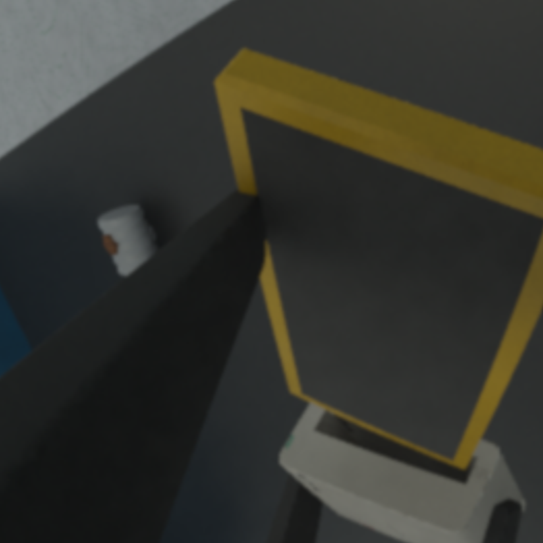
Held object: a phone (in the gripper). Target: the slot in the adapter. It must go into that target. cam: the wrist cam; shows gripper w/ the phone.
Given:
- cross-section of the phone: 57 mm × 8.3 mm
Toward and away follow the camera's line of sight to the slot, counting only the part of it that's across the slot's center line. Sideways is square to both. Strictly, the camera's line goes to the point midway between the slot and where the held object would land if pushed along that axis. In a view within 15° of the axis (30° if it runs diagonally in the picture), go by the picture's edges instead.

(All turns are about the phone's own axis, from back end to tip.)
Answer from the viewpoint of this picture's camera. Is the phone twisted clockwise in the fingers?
Yes
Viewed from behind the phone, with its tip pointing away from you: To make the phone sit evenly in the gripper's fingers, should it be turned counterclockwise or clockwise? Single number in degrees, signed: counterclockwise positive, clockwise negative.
22
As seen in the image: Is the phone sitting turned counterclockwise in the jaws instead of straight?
No
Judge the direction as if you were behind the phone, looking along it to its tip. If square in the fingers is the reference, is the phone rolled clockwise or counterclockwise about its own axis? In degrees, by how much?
Clockwise, 22 deg
